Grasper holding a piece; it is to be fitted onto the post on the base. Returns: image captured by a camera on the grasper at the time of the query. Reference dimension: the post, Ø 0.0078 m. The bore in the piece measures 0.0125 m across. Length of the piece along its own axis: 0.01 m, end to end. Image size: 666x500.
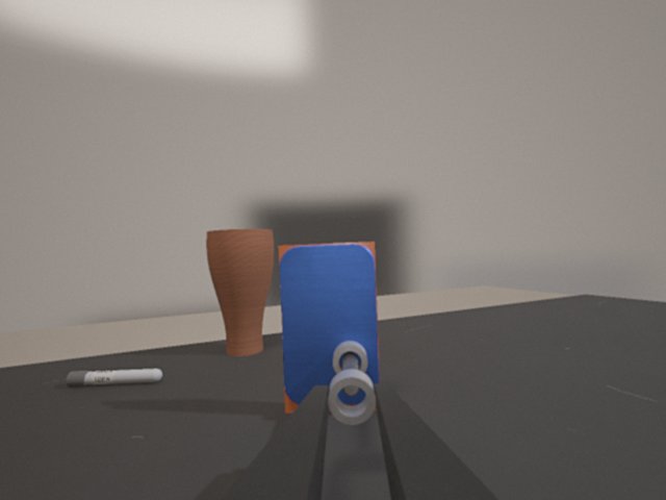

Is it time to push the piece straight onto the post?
Yes. It's lined up and straight, so guide it straight on.

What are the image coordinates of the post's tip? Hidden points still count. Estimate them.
[351, 388]

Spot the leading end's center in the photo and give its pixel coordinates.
[351, 391]

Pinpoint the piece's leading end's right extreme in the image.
[373, 390]

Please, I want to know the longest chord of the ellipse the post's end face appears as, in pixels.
14

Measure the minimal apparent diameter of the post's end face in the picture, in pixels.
13

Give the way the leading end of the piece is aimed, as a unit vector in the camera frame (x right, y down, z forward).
[0.04, 0.00, 1.00]

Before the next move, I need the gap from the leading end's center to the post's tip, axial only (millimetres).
6.8

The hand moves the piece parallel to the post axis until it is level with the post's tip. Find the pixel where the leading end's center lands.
[351, 385]

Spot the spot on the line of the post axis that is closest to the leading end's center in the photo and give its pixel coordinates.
[351, 394]

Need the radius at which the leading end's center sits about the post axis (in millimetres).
1.5
